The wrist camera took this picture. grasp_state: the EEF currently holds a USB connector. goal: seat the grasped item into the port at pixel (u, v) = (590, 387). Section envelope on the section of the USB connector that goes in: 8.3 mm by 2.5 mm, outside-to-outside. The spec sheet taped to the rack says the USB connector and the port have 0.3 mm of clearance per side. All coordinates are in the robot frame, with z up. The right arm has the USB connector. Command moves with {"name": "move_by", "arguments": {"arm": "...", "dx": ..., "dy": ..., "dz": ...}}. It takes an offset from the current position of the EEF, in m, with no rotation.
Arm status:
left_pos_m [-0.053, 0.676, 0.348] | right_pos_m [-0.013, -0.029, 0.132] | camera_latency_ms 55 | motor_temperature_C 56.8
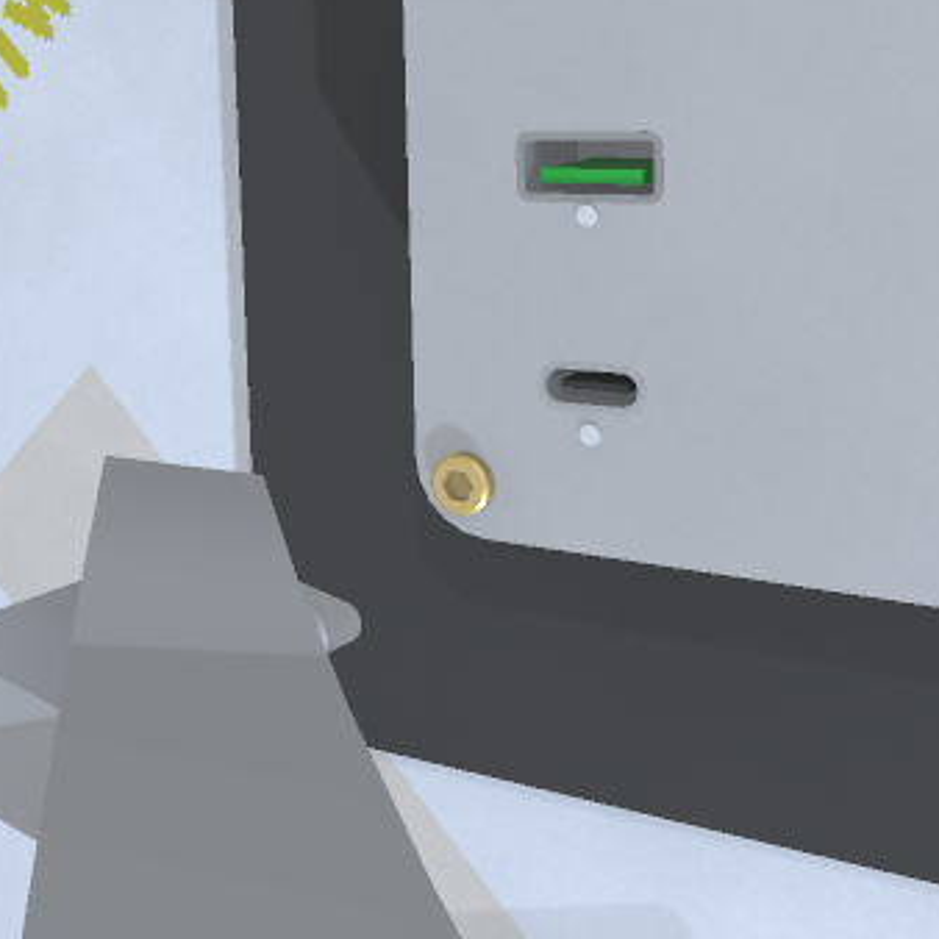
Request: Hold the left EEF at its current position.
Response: {"name": "move_by", "arguments": {"arm": "left", "dx": 0.000, "dy": 0.000, "dz": 0.000}}
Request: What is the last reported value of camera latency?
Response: 55 ms
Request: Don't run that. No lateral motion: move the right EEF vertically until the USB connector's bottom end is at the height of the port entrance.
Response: {"name": "move_by", "arguments": {"arm": "right", "dx": 0.000, "dy": 0.000, "dz": -0.067}}
